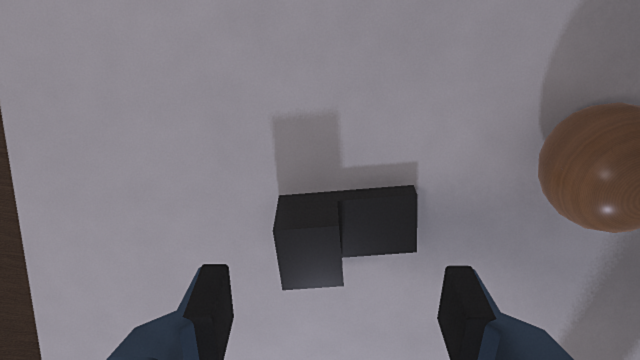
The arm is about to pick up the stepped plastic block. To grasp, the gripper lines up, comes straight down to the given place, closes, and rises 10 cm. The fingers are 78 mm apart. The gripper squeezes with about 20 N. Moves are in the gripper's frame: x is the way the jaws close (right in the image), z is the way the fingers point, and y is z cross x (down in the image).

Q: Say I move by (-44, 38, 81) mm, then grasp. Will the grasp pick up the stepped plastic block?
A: No.

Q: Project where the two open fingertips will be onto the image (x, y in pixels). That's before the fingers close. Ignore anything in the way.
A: (185, 248) and (322, 249)

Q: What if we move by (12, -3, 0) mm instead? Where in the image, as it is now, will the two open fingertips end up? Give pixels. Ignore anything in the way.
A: (262, 286) and (473, 287)

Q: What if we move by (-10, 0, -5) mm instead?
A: (200, 301) and (415, 302)

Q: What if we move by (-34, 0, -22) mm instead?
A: (116, 336) and (352, 337)
